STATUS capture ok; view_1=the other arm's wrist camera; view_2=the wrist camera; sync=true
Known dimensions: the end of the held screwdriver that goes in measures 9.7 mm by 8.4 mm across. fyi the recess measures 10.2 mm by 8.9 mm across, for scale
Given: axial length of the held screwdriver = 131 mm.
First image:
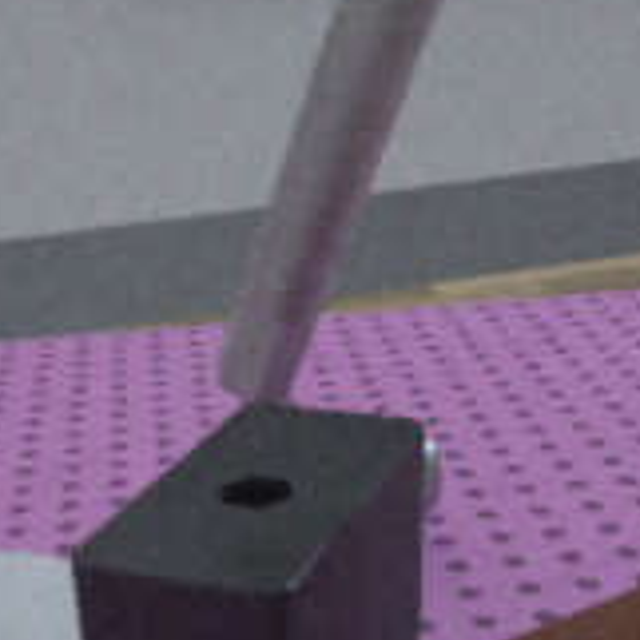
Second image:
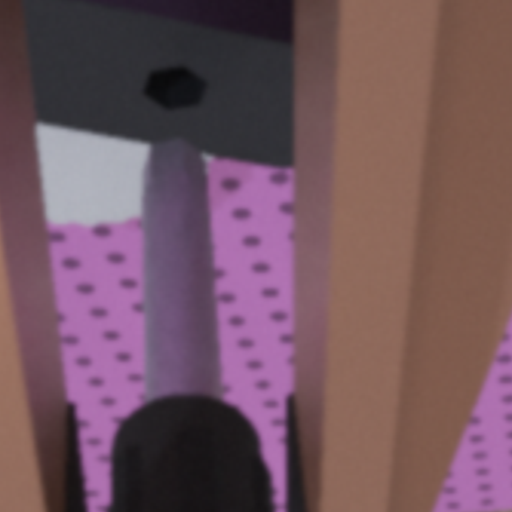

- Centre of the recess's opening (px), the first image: (255, 492)
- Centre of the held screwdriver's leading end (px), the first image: (249, 387)
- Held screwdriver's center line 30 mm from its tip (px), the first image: (341, 132)
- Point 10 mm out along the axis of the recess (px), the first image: (251, 414)
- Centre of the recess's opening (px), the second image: (175, 88)
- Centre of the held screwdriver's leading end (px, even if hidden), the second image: (174, 164)
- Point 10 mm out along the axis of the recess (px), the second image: (174, 144)
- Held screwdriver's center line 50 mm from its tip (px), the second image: (183, 381)
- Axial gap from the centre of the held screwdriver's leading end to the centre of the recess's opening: 0.0133 m
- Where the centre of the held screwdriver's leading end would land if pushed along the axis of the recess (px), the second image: (174, 89)
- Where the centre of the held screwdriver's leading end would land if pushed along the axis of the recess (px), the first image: (254, 492)
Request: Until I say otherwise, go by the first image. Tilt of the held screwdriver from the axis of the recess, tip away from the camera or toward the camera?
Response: Away
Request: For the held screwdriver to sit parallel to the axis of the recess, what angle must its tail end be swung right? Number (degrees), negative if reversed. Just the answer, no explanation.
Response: -21
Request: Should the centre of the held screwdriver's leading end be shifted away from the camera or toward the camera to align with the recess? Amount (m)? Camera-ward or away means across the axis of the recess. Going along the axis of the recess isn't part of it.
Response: Toward, 0.0001 m
